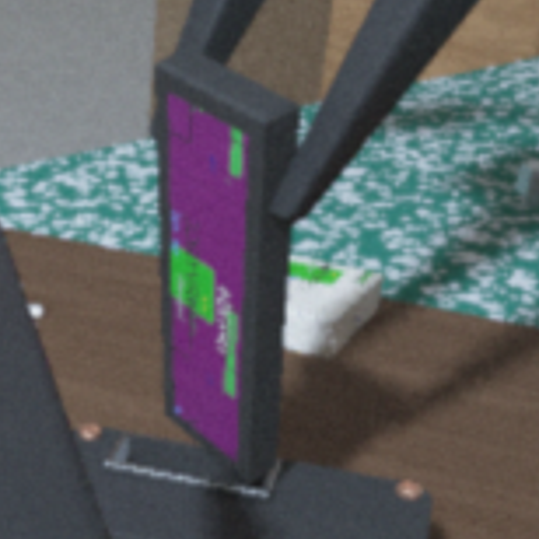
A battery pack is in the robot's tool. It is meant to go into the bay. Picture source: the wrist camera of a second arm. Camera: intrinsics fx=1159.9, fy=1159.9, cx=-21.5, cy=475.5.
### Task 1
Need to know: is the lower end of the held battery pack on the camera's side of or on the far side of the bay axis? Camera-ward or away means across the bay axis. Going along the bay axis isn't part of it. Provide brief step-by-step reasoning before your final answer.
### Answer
Leading end at (218, 443), bay at (192, 460)
Gap along the axis ≈ 3.2 mm
Pushed straight in, it lands at (217, 454)
Its miss has a component of 8.2 px away from the camera
Scale that way ≈ 2.08 px/mm
Offset = 8.2 / 2.08 = 3.9 mm
Final answer: Far side

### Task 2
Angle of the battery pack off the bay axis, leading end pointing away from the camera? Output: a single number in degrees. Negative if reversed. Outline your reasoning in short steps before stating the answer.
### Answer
If it were straight, the battery pack would be seen about 61° from end-on
It's seen about 44° from end-on
Its rear end leans 61 - 44 = 17° towards the camera, so its leading end points away from the camera
Final answer: 17

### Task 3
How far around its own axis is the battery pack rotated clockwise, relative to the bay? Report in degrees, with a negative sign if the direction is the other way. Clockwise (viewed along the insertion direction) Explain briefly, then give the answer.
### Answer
Across its leading end, its midline runs from (207, 449) to (228, 436)
Matched to the bay, that would run from (215, 452) to (221, 433)
So it's rolled about 36° clockwise
Final answer: 36

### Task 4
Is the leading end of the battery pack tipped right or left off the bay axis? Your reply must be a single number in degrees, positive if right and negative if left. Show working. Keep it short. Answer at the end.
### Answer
Leading end at (218, 443)
50 mm back along its center line: (221, 275)
If it were straight, that would be at (239, 243)
The difference has a component of 15.4 px left
At about 4.79 px/mm, that's 15.4 / 4.79 = 3.2 mm
Its rear end leans asin(3.2 / 50) = 4° that way, so its leading end points right
Final answer: 4
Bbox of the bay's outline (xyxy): [112, 434, 273, 489]
